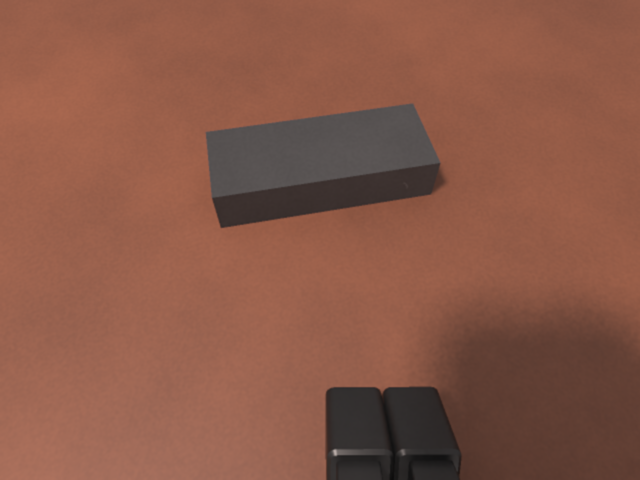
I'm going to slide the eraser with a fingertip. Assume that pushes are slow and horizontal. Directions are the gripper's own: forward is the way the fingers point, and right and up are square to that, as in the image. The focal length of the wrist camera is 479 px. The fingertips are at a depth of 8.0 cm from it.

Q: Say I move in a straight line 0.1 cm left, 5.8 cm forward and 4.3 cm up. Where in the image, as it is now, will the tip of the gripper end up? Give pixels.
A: (356, 124)

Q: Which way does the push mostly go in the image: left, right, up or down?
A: up

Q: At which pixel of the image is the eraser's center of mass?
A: (320, 163)

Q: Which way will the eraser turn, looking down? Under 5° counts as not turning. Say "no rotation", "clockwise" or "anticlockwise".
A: anticlockwise
